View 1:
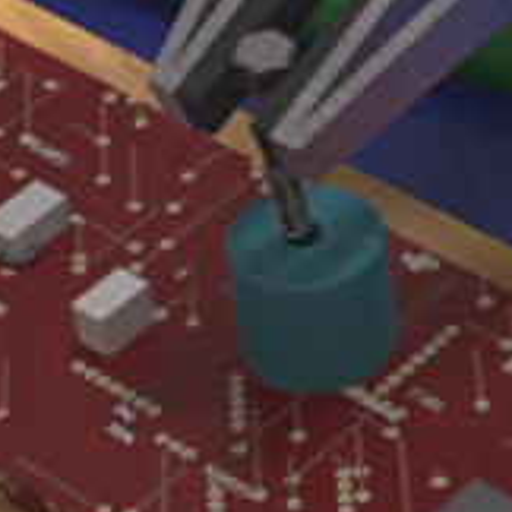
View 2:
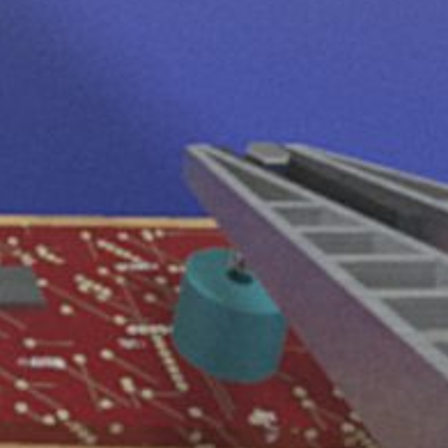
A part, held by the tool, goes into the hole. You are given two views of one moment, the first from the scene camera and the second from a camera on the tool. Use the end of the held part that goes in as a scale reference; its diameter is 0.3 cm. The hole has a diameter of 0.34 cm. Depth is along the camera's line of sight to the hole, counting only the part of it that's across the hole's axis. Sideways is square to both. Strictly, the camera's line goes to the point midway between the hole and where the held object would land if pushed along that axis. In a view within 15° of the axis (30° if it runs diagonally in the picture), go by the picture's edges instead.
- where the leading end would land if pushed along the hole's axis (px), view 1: [295, 237]
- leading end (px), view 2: [240, 266]
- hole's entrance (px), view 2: [239, 277]
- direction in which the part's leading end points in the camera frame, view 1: [0.07, 0.64, 0.76]
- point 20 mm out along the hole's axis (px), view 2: [269, 150]
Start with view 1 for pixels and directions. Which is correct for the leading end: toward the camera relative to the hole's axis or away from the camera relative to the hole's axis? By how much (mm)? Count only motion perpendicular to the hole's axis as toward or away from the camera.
0.3 mm toward
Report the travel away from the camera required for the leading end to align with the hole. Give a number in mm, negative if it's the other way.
0.3
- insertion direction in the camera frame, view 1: [0.05, 0.64, 0.76]
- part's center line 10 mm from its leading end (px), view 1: [277, 130]
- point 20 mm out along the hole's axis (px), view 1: [275, 37]
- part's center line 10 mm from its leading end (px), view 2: [255, 203]
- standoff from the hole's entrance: 1.3 mm
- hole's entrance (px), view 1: [303, 233]
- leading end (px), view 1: [293, 225]
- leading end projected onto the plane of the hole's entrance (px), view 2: [239, 273]
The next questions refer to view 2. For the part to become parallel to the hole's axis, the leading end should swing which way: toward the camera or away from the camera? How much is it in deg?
0.9° away
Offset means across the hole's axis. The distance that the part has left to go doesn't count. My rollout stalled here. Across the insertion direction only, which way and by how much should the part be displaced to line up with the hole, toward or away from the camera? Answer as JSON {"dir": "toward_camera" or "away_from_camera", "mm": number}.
{"dir": "toward_camera", "mm": 0.8}
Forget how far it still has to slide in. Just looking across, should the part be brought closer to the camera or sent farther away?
closer
